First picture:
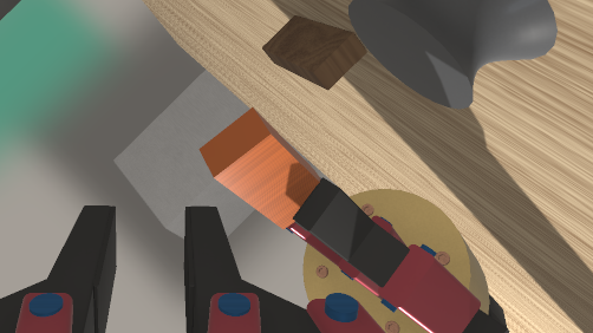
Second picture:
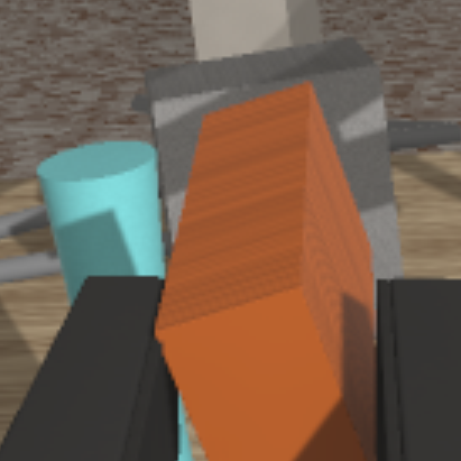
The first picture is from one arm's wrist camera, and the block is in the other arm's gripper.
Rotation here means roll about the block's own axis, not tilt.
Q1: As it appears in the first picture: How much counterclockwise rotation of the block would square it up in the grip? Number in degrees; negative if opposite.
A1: 19

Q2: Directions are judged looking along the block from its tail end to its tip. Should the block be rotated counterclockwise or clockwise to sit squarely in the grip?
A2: clockwise

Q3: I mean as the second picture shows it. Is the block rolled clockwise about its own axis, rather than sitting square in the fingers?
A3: no
